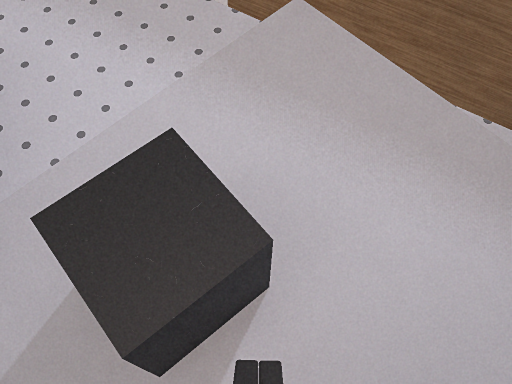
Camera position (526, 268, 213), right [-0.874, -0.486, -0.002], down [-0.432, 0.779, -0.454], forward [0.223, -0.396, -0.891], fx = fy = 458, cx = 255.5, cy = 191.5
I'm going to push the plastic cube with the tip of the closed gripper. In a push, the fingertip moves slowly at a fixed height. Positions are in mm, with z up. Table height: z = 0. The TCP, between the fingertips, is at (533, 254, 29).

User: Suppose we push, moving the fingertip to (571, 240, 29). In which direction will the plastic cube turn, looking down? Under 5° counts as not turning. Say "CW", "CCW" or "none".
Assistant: none
